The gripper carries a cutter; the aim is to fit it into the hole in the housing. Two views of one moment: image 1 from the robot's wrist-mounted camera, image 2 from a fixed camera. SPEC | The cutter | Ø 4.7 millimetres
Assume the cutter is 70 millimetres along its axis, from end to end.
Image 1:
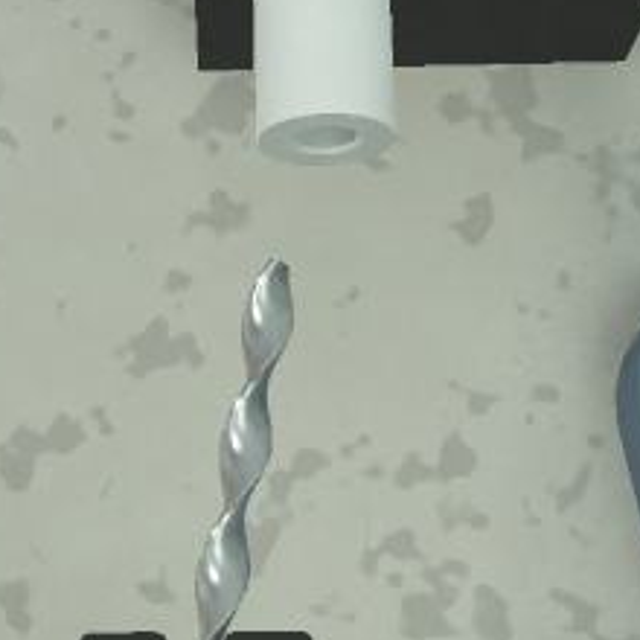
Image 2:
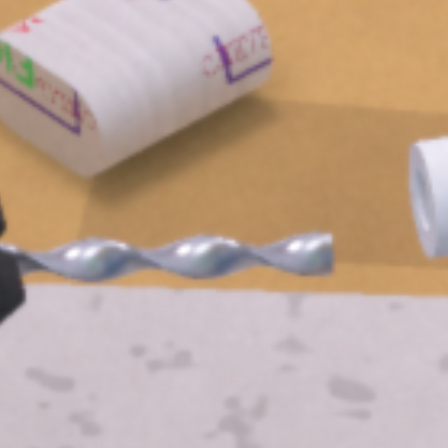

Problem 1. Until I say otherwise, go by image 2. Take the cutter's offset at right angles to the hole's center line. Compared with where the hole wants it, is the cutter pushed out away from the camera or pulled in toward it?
Pushed out
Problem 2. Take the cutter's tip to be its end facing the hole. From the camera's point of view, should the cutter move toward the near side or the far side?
Toward the near side.
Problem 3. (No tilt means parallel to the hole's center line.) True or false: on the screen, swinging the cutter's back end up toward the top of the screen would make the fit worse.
True
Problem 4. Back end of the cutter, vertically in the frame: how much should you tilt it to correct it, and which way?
7.1°, down
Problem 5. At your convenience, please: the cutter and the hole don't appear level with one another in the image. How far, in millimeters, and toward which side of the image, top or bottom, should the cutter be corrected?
Toward the top, 4.1 mm
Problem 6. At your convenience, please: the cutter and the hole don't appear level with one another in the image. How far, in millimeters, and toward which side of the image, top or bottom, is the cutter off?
Toward the bottom, 4.1 mm
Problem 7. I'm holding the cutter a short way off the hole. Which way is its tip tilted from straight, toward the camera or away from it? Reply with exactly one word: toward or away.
toward
